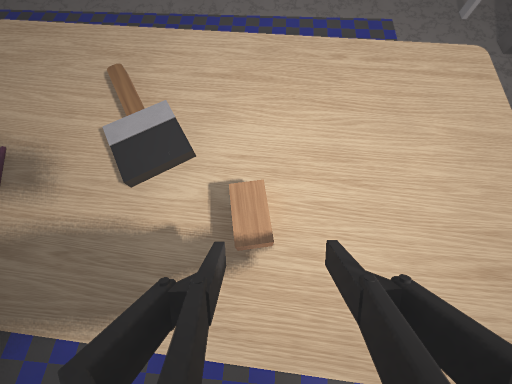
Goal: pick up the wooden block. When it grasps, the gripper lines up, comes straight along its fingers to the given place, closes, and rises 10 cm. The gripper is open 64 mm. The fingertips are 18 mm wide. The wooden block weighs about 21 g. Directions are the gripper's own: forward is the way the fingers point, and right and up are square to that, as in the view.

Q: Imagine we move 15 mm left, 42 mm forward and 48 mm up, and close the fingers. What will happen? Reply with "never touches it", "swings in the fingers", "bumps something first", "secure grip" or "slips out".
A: never touches it

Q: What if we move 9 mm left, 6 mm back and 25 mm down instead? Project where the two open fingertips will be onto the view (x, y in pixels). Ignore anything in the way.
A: [211, 294] and [311, 293]
